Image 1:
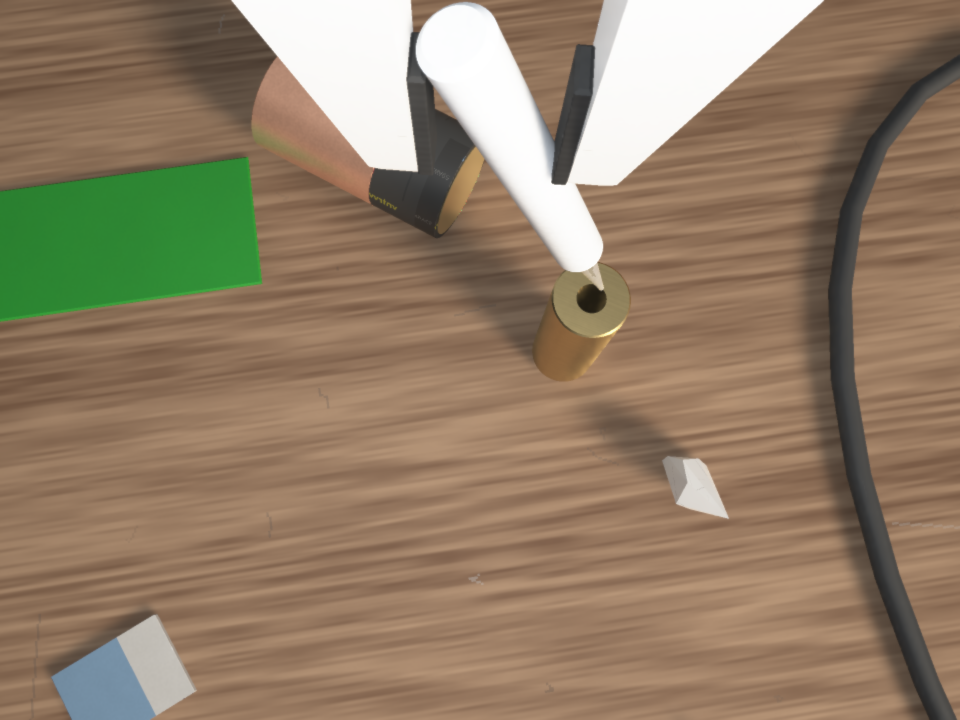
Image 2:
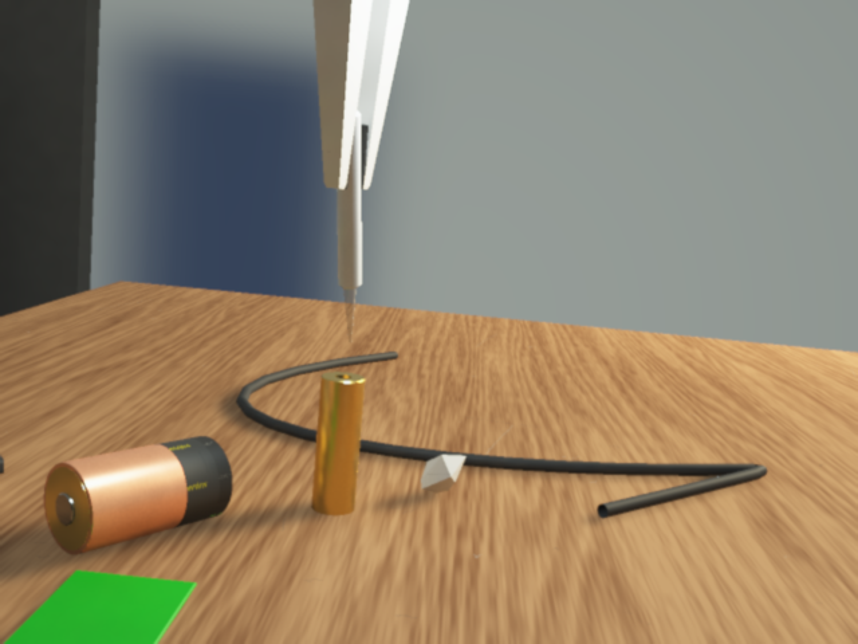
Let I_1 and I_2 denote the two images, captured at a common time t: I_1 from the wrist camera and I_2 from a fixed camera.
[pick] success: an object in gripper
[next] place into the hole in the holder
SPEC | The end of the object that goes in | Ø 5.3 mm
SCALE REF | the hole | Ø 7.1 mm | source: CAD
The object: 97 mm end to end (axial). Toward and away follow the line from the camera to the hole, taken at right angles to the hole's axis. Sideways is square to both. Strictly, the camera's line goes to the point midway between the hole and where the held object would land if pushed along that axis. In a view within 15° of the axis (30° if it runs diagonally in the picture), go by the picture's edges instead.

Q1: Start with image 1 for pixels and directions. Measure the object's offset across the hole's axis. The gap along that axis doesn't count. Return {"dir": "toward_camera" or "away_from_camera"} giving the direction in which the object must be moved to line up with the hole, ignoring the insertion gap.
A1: {"dir": "away_from_camera"}
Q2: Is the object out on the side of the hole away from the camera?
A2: No
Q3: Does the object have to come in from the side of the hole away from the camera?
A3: No
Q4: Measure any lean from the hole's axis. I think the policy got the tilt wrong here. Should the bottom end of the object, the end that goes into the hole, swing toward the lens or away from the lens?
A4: toward
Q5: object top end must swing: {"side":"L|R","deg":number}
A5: {"side":"R","deg":15.8}
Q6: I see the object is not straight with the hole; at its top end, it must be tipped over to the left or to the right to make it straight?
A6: It must be tipped to the right.
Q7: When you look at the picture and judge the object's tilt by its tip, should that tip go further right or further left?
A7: The tip should go further left.
